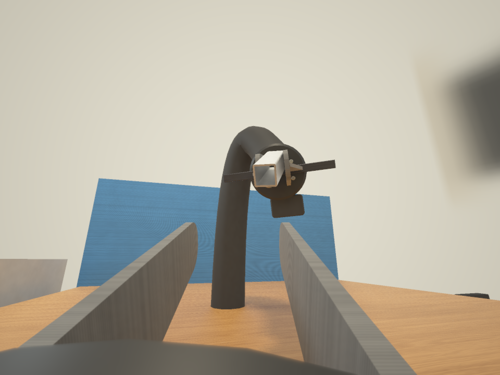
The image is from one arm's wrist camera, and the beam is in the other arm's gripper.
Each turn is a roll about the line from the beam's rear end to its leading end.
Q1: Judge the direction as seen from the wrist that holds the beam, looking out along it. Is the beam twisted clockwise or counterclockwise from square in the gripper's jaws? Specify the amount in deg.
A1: 3.6 deg counterclockwise
